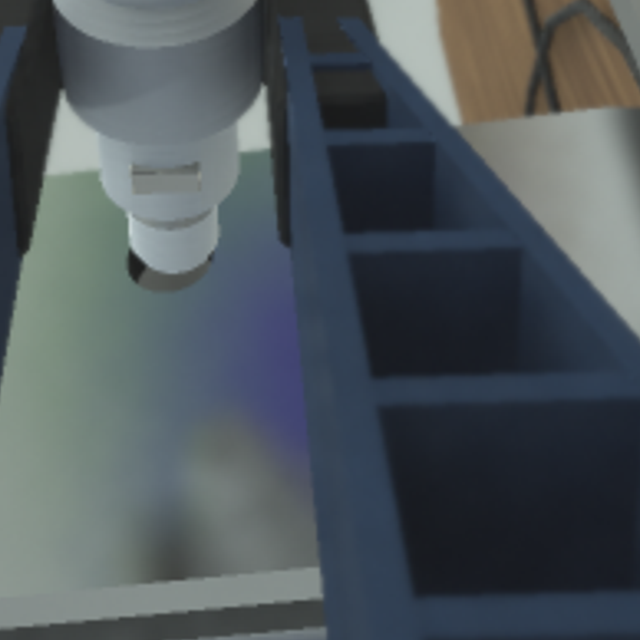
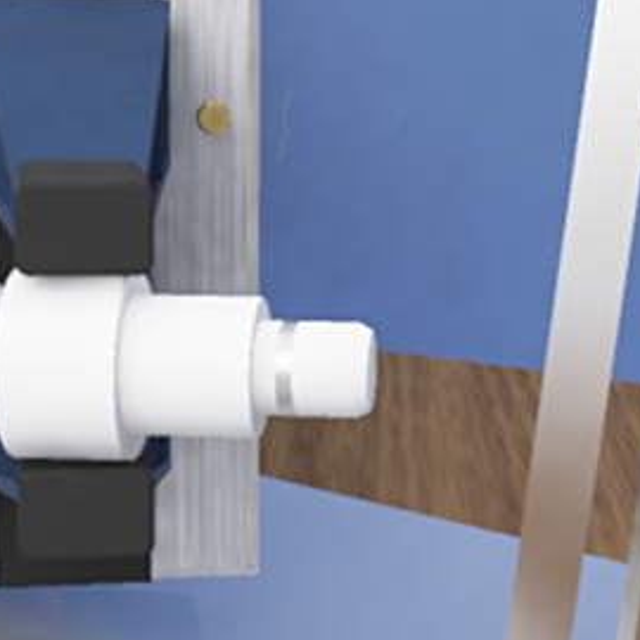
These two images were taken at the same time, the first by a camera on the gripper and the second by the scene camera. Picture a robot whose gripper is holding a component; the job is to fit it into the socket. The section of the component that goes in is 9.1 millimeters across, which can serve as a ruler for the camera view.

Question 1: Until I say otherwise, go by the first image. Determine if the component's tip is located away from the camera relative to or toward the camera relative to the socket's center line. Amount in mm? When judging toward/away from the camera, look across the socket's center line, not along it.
toward, 14.0 mm
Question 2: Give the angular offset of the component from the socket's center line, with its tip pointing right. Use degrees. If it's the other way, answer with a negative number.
-7
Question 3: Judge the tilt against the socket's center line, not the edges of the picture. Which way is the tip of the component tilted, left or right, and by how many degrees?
Left, 7 degrees
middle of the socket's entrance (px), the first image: [170, 257]
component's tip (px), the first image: [174, 243]
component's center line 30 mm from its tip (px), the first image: [159, 18]
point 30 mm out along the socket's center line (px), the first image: [121, 68]
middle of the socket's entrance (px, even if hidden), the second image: [546, 386]
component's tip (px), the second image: [371, 370]
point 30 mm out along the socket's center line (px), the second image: [222, 337]
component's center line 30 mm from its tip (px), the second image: [67, 362]
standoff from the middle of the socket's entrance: 17.4 mm
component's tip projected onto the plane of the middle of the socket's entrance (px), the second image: [547, 397]
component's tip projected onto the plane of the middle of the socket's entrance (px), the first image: [201, 349]
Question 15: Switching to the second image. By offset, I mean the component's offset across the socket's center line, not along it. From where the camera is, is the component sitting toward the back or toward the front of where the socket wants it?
back
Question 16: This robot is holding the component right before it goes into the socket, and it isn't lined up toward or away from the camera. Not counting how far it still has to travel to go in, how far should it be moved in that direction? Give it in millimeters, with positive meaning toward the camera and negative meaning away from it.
+14.0 mm
